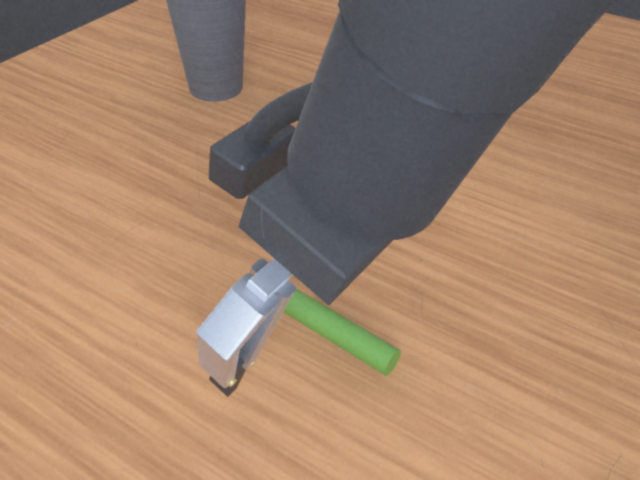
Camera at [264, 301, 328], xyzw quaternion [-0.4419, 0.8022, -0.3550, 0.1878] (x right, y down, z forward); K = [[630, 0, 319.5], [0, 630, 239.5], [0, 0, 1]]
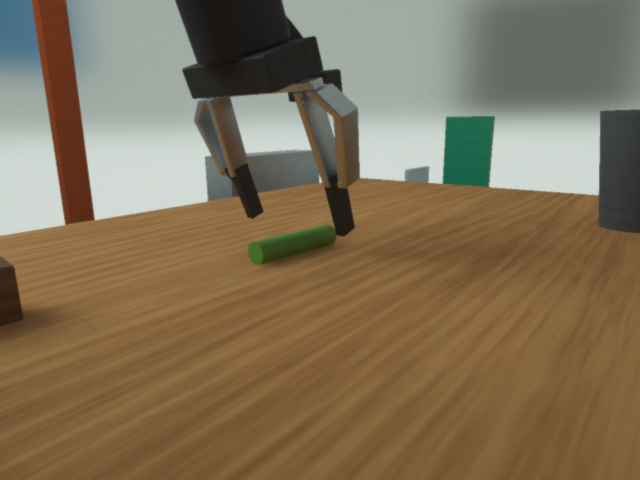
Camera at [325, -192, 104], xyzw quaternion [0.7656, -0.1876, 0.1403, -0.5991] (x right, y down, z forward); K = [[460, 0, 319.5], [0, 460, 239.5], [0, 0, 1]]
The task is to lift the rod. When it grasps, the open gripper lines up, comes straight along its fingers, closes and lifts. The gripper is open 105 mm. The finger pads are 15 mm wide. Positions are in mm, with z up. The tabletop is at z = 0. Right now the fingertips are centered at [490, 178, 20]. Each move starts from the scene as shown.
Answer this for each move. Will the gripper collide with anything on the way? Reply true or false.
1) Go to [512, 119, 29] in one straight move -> false
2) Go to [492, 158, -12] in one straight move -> true
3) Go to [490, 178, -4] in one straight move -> true
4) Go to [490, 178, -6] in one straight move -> true
